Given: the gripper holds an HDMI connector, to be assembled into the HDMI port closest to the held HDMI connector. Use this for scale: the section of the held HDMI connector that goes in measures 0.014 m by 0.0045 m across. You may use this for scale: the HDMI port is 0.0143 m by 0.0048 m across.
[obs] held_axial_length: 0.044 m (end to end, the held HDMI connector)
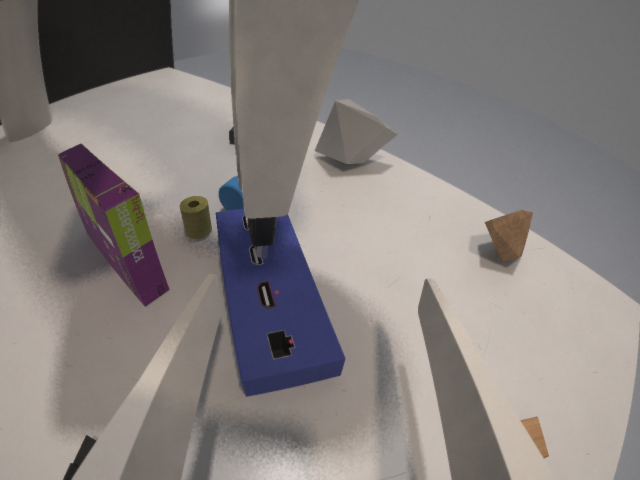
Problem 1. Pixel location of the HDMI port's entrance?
[255, 254]
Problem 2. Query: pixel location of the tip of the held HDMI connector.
[259, 248]
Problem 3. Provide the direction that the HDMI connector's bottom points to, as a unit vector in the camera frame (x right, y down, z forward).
[-0.16, 0.74, 0.65]
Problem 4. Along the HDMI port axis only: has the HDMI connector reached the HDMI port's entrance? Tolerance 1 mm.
no
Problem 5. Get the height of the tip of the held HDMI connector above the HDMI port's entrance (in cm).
1.13
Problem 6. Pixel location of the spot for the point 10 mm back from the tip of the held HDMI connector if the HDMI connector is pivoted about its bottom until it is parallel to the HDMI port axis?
[258, 232]
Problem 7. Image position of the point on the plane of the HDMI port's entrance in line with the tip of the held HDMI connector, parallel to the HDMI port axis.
[260, 265]
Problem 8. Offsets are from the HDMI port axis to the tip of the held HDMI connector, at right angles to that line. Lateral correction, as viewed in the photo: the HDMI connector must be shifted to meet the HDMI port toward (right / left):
Left
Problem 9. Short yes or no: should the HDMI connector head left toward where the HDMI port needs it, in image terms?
Yes
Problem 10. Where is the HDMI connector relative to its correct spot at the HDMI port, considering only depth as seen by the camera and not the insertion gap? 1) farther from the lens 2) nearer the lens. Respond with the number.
2
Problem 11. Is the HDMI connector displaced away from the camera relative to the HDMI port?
No
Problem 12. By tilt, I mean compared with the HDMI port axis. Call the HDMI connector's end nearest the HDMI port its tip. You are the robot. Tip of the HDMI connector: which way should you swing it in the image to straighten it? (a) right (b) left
a
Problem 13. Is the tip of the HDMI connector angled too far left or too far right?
Too far left
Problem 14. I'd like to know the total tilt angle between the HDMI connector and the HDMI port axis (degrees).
5
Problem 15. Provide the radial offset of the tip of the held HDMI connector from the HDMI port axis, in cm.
0.82
